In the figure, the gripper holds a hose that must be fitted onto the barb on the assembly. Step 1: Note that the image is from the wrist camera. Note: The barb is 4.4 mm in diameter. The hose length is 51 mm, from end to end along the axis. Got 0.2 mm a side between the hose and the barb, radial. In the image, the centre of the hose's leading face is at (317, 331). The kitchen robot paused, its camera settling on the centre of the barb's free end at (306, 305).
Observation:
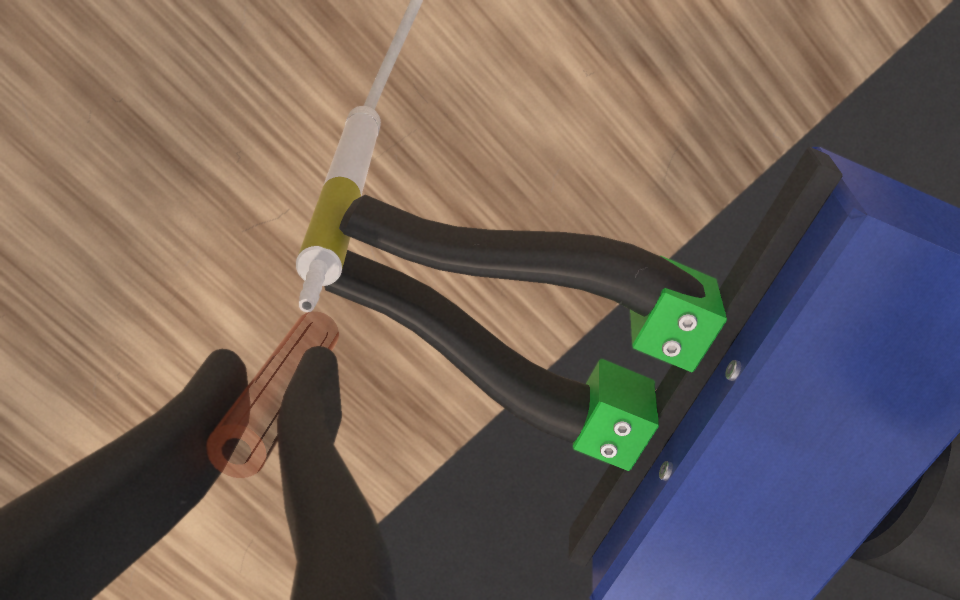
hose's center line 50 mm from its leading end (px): (238, 448)
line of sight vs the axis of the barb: 33 deg
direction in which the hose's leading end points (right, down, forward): [0.07, -0.33, 0.94]
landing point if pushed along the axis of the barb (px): (322, 312)
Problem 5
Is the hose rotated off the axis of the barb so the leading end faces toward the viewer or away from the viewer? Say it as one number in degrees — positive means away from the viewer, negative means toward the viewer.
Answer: 10
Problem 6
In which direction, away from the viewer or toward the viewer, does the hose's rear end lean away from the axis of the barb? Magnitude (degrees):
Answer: toward, 10 deg
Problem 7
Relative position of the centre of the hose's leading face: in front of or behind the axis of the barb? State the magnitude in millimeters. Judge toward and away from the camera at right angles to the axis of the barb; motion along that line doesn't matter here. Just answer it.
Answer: behind, 0.5 mm
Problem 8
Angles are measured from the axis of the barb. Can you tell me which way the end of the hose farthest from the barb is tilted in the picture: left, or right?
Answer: Left
